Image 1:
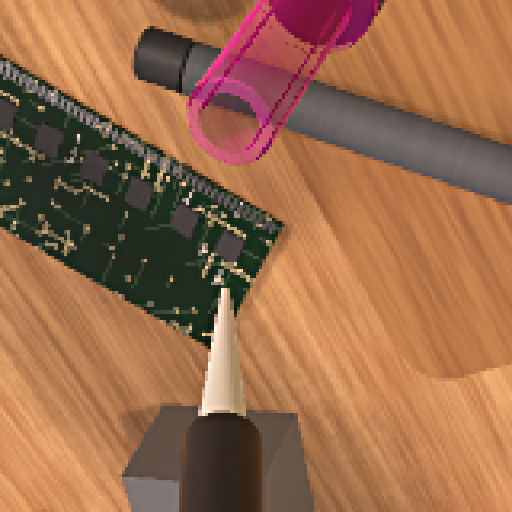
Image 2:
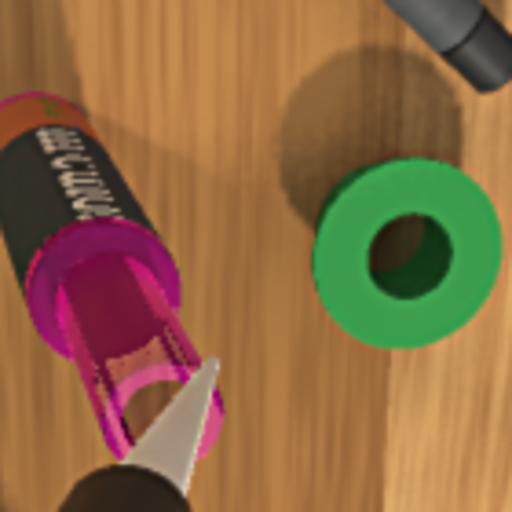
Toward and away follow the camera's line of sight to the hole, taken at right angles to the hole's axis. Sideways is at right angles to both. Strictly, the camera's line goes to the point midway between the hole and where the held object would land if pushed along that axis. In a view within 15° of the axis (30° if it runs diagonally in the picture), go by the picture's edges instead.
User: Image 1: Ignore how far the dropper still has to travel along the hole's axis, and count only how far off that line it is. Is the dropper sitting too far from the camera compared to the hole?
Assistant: Yes

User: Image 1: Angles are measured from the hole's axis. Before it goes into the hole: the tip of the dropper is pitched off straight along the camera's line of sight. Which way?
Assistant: Away from the lens

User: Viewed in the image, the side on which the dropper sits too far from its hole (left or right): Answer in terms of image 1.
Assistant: Right

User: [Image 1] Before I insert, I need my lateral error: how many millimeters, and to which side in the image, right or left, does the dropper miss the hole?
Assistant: 13.3 mm, right

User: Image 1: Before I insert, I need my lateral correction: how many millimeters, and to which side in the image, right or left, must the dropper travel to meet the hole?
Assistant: 13.3 mm, left

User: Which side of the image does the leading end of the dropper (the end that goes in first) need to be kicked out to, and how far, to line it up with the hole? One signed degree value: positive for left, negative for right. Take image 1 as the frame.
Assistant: -13°

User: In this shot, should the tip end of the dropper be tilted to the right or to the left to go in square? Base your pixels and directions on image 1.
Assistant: It should be tilted to the right.
